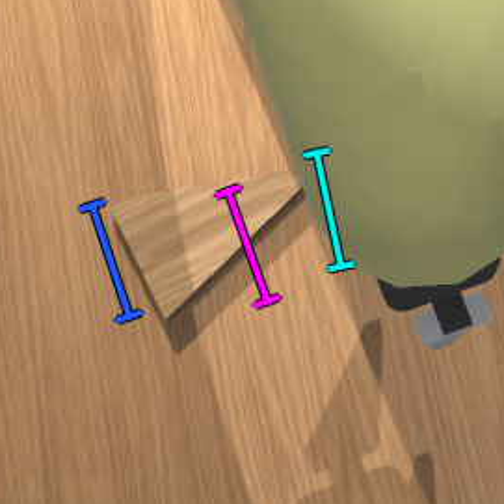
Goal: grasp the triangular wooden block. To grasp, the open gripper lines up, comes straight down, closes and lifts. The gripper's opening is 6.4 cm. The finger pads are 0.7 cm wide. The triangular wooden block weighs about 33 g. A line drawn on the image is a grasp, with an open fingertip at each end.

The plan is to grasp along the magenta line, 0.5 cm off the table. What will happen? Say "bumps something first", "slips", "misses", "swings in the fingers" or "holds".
bumps something first
